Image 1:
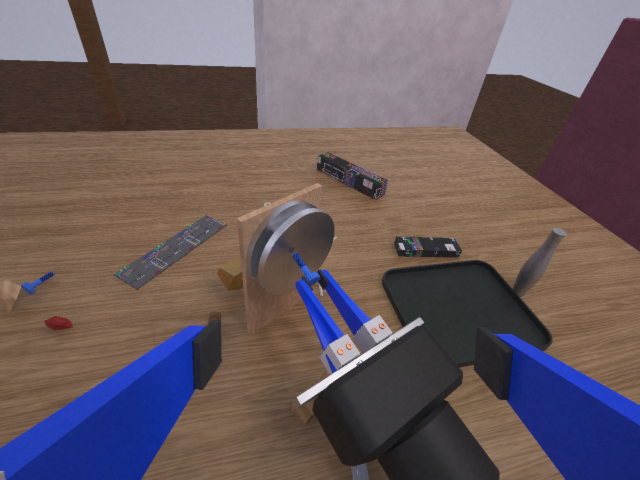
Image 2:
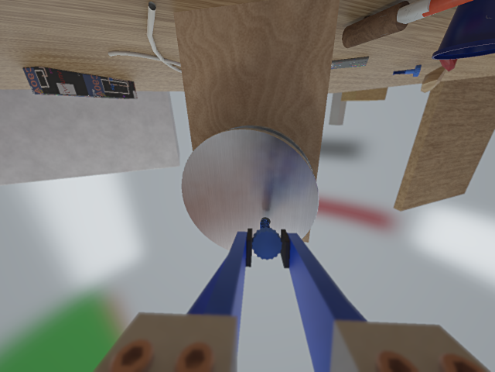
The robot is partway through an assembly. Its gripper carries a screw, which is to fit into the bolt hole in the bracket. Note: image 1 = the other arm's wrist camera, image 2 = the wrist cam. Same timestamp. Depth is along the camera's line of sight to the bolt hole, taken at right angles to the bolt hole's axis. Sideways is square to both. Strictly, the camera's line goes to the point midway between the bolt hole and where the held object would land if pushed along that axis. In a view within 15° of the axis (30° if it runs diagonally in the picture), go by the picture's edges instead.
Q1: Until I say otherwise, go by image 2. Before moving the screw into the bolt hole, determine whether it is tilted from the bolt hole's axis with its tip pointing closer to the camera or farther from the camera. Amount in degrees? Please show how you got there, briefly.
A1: Tip at [264, 223]
30 mm back along its center line: [266, 245]
If it were straight, that would be at [256, 258]
The difference has a component of 13.7 px closer to the camera
At about 1.6 px/mm, that's 13.7 / 1.6 = 8.6 mm
Its tail end leans asin(8.6 / 30) = 17° that way, so its tip points farther from the camera
Final answer: Farther, 17°

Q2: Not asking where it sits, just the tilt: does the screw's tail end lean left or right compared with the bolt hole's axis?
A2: Right

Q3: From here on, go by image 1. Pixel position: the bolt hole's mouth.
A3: [291, 250]

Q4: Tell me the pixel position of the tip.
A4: [295, 254]

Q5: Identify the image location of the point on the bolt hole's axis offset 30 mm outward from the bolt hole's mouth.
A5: [314, 268]

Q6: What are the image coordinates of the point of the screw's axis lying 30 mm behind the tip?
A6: [313, 281]

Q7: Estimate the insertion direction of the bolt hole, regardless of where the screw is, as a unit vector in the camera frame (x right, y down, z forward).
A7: [-0.71, -0.49, 0.50]

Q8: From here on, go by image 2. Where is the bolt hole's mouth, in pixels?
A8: [265, 221]

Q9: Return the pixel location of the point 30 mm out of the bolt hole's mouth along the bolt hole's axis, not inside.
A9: [258, 254]

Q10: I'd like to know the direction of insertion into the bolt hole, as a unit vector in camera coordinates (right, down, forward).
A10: [0.20, -0.37, 0.91]

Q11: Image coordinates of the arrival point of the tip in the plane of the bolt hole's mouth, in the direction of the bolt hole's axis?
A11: [265, 219]

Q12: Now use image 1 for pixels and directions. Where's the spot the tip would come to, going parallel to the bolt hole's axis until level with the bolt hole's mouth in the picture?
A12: [291, 251]

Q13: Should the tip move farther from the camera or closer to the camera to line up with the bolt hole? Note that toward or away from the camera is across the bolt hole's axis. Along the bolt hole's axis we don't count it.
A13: Closer
